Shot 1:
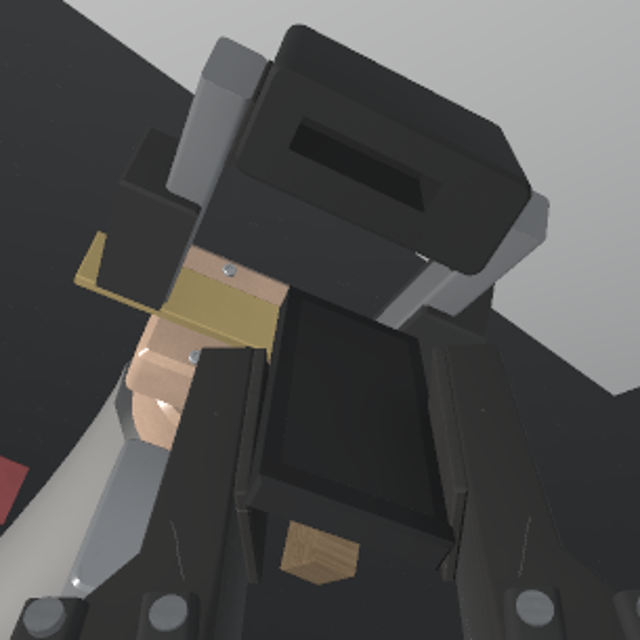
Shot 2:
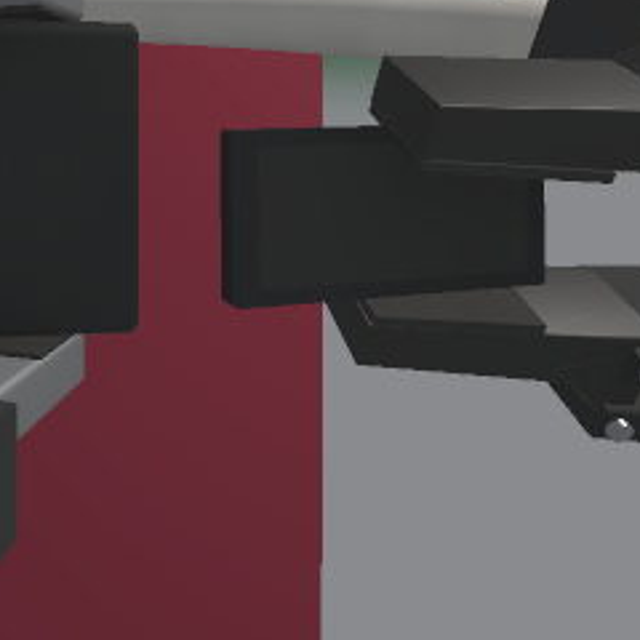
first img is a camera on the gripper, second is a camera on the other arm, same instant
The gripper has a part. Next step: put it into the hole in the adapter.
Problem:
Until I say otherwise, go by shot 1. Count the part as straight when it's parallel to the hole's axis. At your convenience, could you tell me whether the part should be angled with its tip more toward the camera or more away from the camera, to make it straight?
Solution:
Toward

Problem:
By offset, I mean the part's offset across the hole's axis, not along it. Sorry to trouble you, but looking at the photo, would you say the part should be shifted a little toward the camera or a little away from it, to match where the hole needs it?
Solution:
toward

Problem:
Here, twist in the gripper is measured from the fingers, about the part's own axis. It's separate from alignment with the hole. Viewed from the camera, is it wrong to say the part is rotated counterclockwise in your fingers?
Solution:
Yes

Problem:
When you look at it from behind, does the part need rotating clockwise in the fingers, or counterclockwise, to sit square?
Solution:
counterclockwise

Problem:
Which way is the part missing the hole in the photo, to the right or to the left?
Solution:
It's missing it to the left.

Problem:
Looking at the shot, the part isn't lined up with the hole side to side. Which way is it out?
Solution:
Left
